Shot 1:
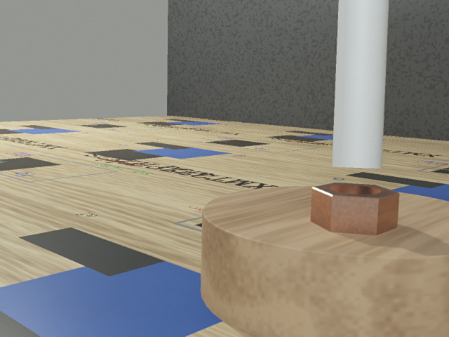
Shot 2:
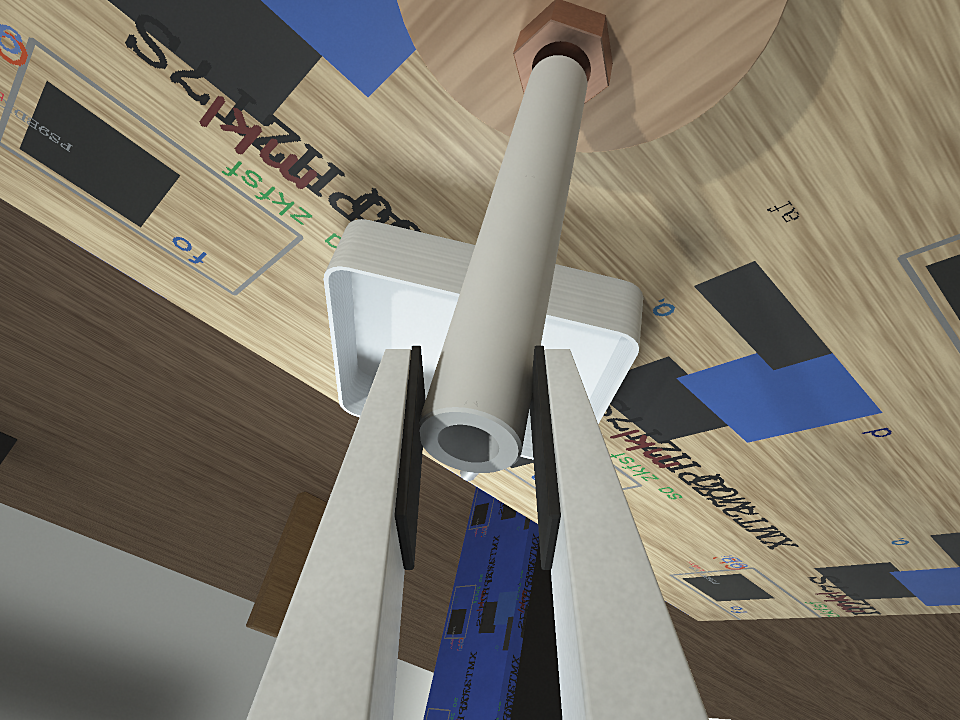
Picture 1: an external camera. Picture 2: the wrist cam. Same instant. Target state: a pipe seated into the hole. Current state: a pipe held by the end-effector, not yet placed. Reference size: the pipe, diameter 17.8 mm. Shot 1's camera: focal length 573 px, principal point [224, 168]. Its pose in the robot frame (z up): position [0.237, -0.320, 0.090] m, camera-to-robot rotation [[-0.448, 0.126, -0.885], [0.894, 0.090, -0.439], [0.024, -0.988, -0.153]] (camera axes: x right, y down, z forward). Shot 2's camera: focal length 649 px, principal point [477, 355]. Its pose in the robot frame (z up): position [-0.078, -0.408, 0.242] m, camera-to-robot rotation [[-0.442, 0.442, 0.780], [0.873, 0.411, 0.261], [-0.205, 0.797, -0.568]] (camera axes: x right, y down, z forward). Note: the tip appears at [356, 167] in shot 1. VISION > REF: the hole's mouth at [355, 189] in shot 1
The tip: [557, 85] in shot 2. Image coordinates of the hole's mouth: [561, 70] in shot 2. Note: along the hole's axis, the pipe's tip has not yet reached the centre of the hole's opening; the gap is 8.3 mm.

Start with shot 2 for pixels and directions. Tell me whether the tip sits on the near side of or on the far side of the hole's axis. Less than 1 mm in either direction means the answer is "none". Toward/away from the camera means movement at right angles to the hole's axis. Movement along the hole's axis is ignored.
none

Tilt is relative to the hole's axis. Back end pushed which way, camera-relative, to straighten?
Away from the camera.

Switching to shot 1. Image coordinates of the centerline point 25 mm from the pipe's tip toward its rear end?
[359, 99]

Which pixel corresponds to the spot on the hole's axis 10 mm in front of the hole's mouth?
[356, 162]

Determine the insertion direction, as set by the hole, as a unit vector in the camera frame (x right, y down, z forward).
[-0.02, 0.99, 0.15]

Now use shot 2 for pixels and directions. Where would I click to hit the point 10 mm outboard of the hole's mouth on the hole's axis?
[556, 88]

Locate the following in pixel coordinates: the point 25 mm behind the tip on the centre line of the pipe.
[547, 124]

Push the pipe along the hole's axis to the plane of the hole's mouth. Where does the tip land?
[561, 70]

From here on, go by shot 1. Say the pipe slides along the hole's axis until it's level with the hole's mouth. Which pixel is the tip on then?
[355, 189]

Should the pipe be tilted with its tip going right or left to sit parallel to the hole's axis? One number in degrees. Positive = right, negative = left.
-1.1
